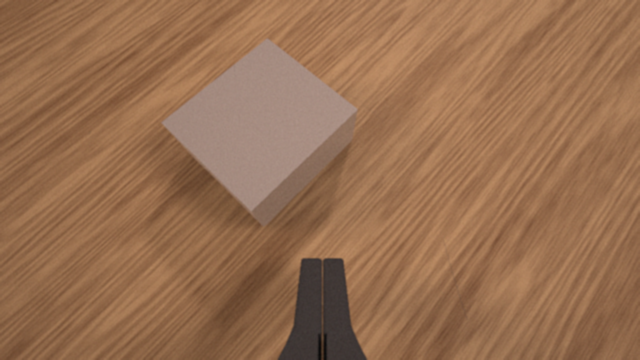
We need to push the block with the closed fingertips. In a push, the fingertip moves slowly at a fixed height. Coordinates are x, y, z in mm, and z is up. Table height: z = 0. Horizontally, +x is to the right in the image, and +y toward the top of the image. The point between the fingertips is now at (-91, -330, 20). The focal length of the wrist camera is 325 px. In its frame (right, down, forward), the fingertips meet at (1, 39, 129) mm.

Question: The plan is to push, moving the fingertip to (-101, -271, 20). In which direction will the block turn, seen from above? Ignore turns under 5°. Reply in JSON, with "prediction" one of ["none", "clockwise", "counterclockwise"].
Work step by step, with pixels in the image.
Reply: The push goes from (322, 279) to (299, 144).
In the image, it goes mostly up.
The center of mass is at (265, 132). Projected to the push's height, it's at (264, 127).
The push's line passes right of the center of mass.
Pushing up, right of the center of mass, turns it counterclockwise.
Answer: {"prediction": "counterclockwise"}
